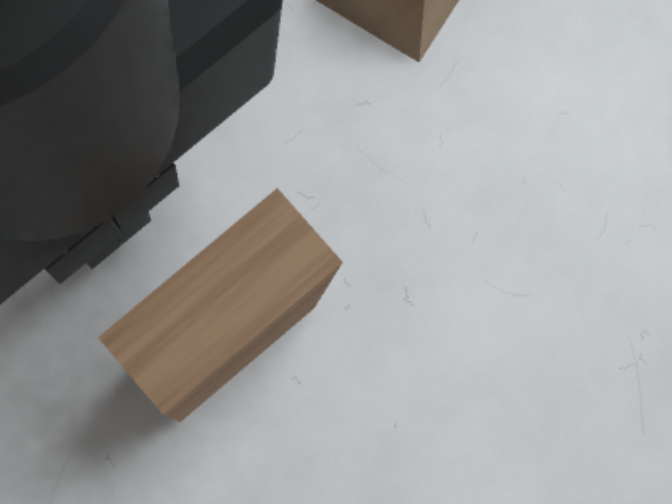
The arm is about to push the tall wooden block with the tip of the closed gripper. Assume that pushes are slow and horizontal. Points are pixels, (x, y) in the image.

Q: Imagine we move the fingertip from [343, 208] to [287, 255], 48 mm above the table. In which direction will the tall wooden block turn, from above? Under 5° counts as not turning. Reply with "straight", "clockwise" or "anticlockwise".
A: straight
